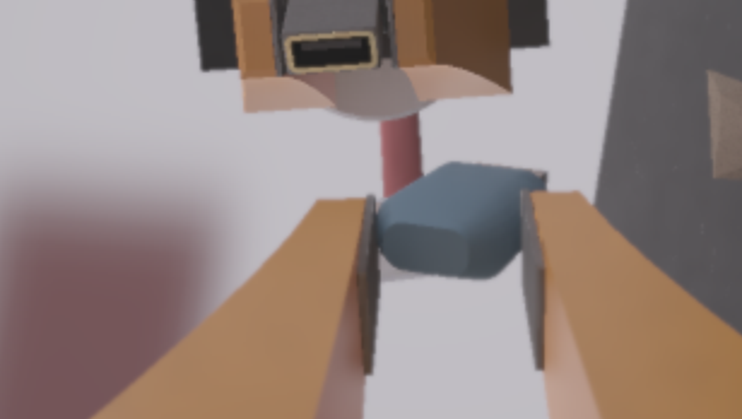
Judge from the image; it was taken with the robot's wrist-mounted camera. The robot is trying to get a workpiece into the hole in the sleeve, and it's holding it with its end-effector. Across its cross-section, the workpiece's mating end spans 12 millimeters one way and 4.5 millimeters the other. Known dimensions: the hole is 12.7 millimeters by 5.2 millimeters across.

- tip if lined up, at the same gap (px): [326, 95]
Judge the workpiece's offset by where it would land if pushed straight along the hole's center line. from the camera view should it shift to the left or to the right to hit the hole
to the left
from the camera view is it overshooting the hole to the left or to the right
to the right
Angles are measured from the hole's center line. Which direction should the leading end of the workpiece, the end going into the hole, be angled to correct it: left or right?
left
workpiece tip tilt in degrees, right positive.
21
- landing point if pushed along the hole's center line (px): [504, 134]
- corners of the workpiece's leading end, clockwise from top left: [475, 162], [548, 170], [546, 198], [474, 189]
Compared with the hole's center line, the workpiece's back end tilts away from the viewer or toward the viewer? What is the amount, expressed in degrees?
toward, 25°
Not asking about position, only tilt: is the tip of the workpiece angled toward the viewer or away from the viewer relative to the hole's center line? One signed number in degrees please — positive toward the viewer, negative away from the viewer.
-25
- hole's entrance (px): [331, 52]
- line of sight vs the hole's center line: 31°
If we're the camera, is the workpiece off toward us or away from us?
away from us
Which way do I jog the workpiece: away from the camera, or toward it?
toward
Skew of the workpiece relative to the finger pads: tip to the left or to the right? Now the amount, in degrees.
right, 19°
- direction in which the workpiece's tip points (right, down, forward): [0.35, -0.15, 0.92]
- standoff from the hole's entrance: 12.6 mm
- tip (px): [510, 180]
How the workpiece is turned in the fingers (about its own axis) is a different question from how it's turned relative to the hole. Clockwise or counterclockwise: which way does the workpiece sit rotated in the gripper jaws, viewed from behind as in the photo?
Clockwise
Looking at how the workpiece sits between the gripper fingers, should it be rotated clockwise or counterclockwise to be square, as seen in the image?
Counterclockwise
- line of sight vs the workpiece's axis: 20°
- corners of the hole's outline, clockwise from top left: [289, 41], [369, 35], [372, 63], [294, 68]
